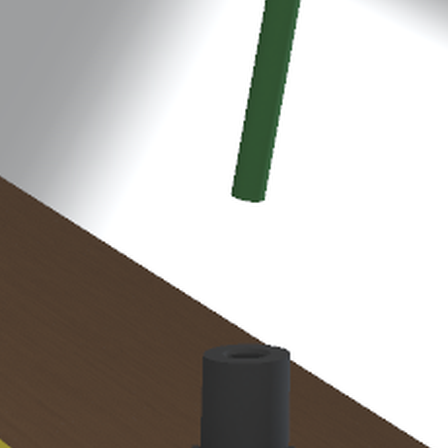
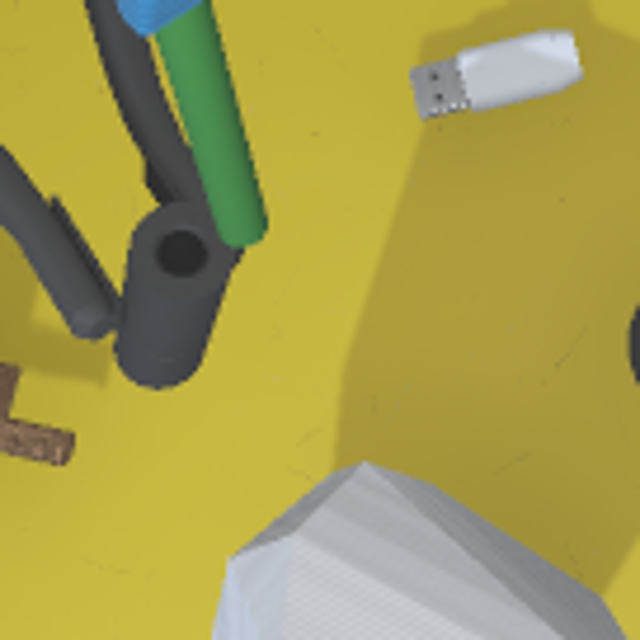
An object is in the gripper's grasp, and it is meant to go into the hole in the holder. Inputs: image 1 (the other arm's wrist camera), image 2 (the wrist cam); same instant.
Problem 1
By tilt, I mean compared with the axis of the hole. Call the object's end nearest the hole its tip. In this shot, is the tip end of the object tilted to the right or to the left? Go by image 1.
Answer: It's tilted to the left.
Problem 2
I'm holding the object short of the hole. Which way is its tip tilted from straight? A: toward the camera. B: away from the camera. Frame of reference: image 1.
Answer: B
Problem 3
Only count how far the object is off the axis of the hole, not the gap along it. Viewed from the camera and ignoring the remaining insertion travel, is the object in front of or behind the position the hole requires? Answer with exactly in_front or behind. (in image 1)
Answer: behind
